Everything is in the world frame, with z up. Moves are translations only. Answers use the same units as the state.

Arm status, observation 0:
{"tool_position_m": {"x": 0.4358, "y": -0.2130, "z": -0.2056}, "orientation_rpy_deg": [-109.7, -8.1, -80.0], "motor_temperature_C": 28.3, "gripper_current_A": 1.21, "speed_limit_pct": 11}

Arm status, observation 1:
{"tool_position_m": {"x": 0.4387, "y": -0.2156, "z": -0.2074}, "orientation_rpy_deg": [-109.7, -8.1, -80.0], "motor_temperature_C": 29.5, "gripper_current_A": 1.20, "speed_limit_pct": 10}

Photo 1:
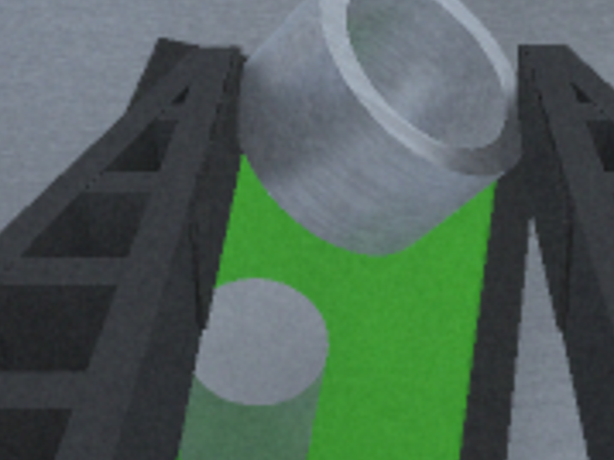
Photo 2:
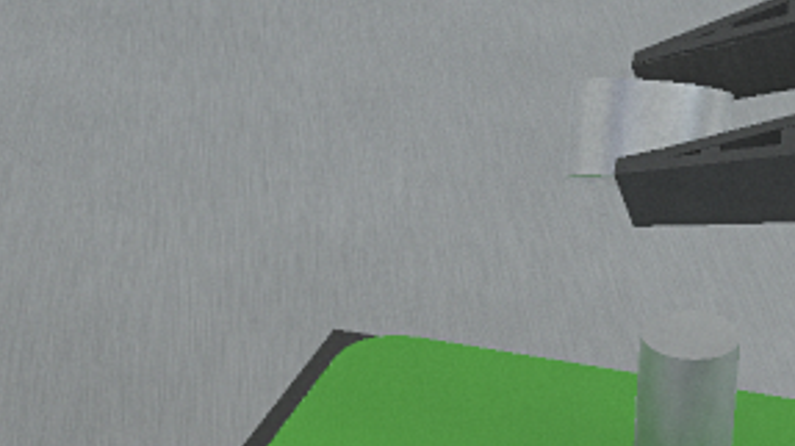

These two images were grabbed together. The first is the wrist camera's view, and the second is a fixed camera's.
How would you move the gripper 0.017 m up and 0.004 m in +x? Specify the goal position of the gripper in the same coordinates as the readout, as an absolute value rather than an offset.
{"x": 0.4427, "y": -0.2156, "z": -0.1904}
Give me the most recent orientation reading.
[-109.7, -8.1, -80.0]
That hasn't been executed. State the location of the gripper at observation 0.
{"x": 0.4358, "y": -0.2130, "z": -0.2056}
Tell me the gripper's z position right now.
-0.2074
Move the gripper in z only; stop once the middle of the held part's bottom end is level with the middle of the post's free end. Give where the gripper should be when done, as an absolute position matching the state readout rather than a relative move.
{"x": 0.4387, "y": -0.2156, "z": -0.2310}
